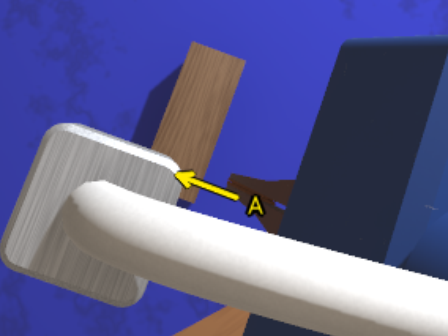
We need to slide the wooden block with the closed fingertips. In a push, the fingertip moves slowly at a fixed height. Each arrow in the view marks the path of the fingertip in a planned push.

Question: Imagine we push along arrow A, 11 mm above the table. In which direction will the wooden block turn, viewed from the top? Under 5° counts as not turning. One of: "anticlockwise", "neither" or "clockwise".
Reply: clockwise
